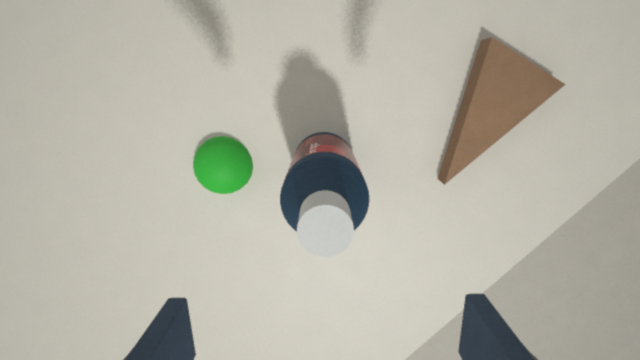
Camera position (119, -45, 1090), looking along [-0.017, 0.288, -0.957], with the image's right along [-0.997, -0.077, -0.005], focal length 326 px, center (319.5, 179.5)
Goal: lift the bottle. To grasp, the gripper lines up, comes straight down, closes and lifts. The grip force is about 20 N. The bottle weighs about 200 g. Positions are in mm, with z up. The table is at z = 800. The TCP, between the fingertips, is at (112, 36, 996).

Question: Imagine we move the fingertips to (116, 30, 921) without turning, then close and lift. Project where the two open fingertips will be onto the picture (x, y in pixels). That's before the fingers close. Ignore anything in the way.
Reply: (233, 223) and (400, 220)

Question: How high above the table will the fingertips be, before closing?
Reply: 121 mm

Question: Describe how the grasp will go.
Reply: It's held firmly, and lifts cleanly.

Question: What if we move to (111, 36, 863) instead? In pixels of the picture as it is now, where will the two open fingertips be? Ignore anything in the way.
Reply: (261, 197) and (388, 195)

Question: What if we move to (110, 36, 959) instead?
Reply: (225, 269) and (430, 266)

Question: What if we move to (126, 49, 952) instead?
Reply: (196, 282) and (388, 280)
